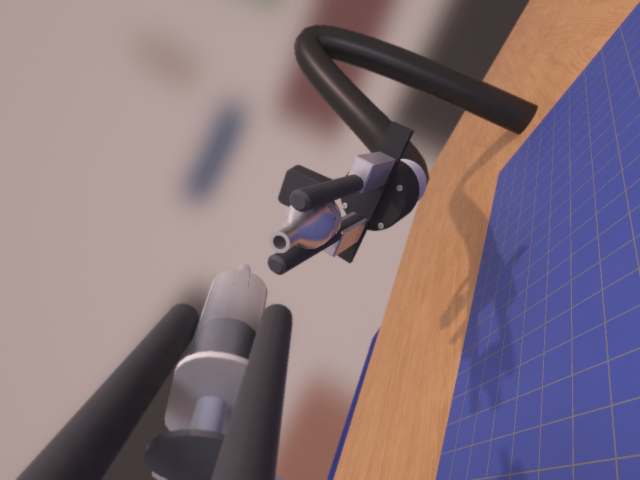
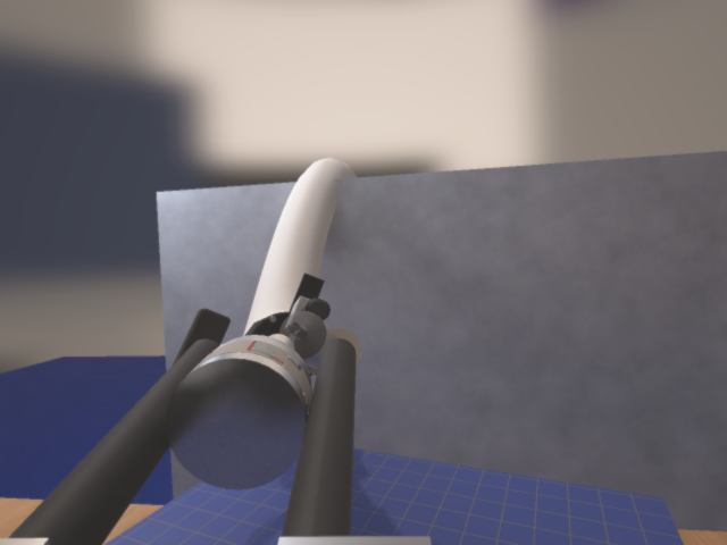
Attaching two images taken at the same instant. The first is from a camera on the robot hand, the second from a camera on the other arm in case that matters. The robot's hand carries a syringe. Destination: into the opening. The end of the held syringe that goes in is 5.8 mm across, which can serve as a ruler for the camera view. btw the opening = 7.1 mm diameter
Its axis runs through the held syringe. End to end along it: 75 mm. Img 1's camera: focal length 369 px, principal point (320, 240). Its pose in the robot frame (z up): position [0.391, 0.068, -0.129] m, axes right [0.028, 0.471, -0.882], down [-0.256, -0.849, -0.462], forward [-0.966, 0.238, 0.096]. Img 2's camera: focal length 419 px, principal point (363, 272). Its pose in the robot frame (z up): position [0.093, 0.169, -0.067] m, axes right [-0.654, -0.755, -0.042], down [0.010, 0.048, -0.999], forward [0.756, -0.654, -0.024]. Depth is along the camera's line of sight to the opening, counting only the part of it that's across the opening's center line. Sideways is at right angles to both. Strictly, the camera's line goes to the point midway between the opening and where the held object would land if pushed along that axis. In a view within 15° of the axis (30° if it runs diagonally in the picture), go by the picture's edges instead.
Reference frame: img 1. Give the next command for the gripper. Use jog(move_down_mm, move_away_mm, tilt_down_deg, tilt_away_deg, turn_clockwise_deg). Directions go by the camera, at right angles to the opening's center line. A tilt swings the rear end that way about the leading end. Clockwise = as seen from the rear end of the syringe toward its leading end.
jog(-1.3, -1.0, -26, 8, 0)
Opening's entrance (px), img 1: (279, 242)
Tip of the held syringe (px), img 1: (245, 268)
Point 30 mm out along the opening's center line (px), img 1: (246, 263)
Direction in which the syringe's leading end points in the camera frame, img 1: [-0.02, -0.57, 0.82]
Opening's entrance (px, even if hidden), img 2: (277, 350)
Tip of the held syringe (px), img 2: (294, 328)
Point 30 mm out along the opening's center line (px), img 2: (290, 327)
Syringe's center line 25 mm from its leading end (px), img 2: (308, 339)
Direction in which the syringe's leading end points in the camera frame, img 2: [-0.10, -0.33, -0.94]
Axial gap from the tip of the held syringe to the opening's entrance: 30.9 mm
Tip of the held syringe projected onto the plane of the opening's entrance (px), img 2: (282, 351)
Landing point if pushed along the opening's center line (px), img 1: (279, 245)

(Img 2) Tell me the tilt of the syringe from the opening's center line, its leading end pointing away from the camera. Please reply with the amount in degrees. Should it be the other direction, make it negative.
-20
